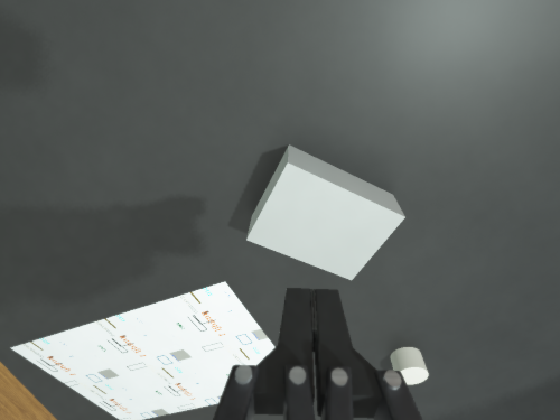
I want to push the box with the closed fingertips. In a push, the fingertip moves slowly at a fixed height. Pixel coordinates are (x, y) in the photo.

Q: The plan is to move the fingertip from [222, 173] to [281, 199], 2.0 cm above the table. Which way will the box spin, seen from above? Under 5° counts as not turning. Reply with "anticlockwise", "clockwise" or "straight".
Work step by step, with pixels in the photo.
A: In the photo, it goes mostly right.
The center of mass is at [322, 216].
The push's line passes through the center of mass.
Pushing right, through the center of mass, slides it with almost no turn.
Answer: straight
